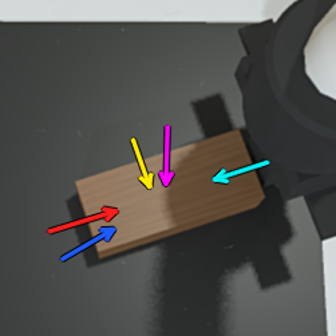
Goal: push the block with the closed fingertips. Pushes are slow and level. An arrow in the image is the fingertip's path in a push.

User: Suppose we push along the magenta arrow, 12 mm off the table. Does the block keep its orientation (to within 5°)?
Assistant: Yes.
